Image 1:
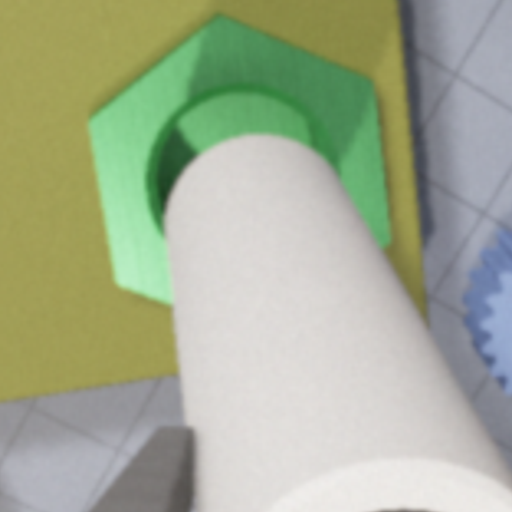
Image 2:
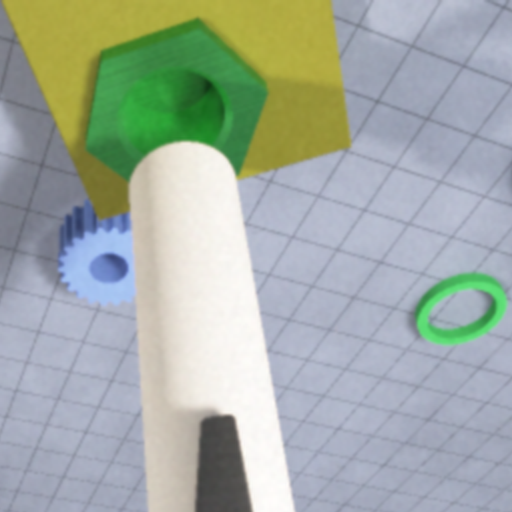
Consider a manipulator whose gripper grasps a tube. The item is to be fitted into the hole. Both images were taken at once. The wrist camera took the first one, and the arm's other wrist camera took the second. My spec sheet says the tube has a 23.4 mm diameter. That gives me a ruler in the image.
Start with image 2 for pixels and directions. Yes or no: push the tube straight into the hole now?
Yes. It's lined up and straight, so push it straight in.
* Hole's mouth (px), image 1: (244, 184)
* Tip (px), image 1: (260, 230)
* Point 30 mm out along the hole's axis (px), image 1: (263, 240)
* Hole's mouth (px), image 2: (174, 122)
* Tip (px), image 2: (182, 189)
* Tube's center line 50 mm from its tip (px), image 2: (201, 355)
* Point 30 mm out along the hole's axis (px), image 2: (183, 202)
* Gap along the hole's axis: 26 mm
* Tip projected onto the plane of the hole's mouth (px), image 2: (174, 122)
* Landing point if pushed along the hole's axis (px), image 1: (244, 183)
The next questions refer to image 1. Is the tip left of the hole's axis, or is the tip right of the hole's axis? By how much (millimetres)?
0 mm
